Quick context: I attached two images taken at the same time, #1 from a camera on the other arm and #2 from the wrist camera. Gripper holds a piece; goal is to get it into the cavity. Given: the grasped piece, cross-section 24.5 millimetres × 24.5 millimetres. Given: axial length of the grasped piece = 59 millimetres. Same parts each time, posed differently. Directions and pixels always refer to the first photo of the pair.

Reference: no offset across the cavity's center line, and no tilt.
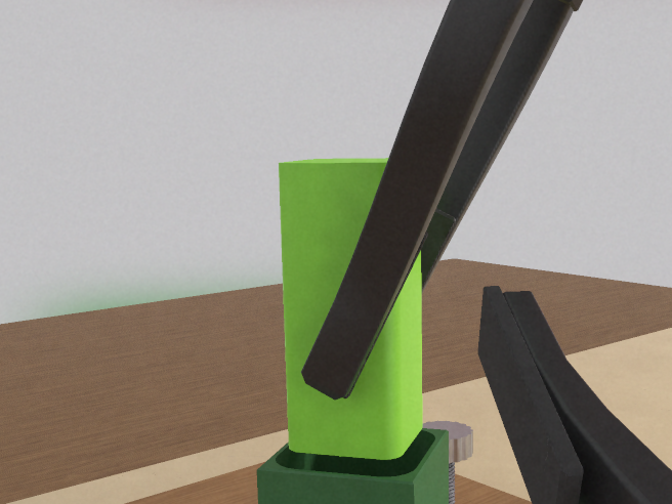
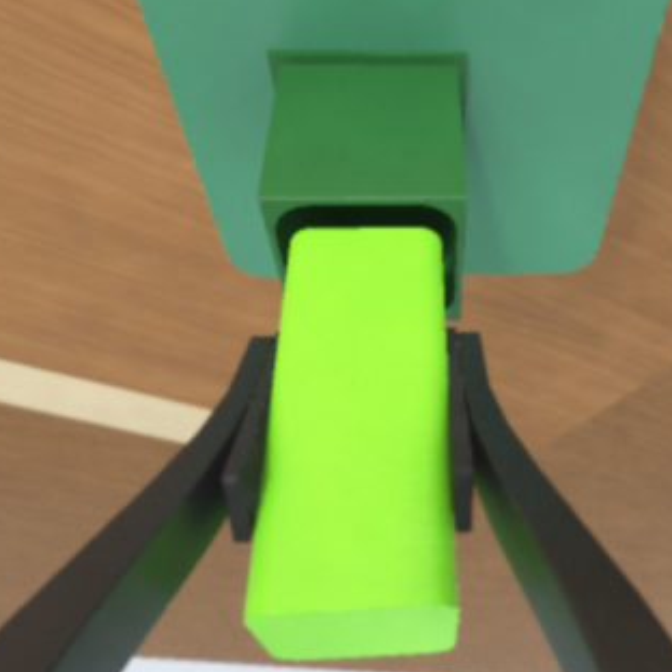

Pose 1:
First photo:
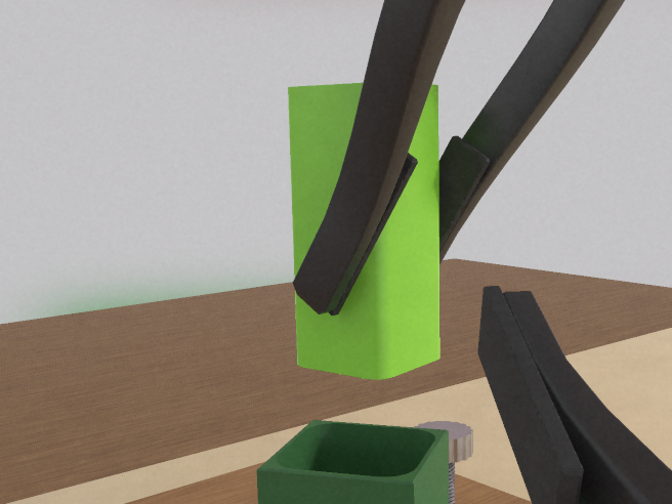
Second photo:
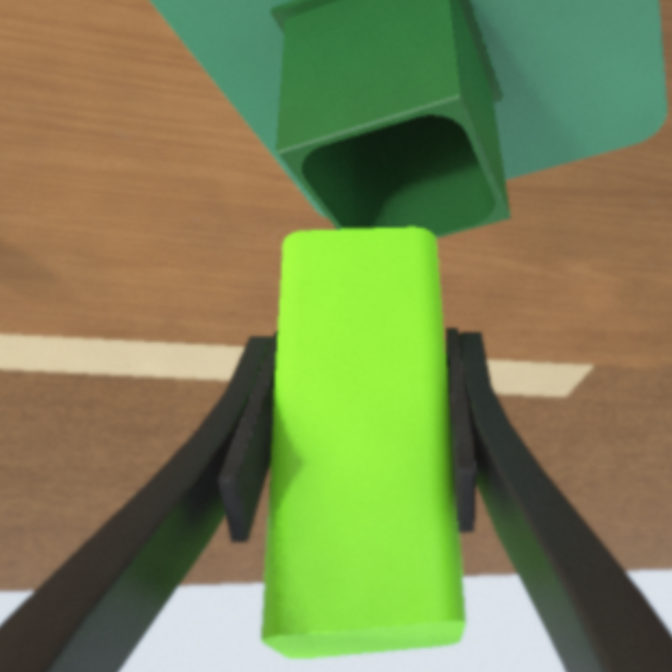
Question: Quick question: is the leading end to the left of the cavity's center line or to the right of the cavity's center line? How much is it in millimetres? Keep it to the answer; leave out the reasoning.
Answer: 2.9 mm right

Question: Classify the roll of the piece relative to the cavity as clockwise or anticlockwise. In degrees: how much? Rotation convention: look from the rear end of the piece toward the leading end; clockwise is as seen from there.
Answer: 20.3 degrees clockwise

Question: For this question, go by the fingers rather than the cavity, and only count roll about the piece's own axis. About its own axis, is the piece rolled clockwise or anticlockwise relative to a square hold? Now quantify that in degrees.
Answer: 0.1 degrees clockwise
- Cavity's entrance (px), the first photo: x=357, y=447
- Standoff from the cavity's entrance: 17.4 mm

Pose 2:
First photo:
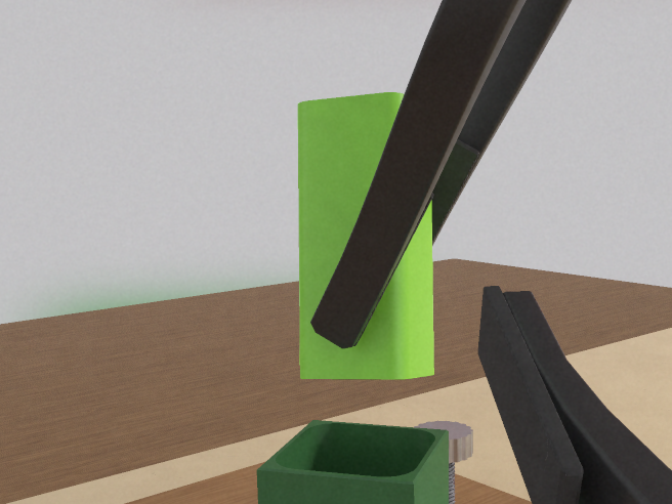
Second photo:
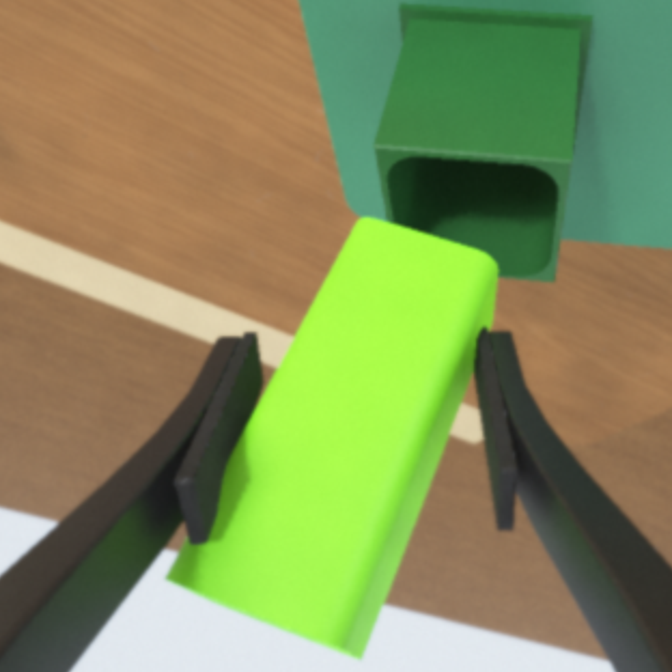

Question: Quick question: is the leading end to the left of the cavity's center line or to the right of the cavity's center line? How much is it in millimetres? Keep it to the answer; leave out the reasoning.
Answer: 2.7 mm right

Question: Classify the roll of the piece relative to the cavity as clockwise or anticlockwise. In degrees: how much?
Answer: 3.5 degrees clockwise

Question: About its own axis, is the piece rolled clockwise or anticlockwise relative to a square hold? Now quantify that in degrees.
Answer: 1.5 degrees anticlockwise
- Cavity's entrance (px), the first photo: x=357, y=447
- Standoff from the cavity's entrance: 14.3 mm
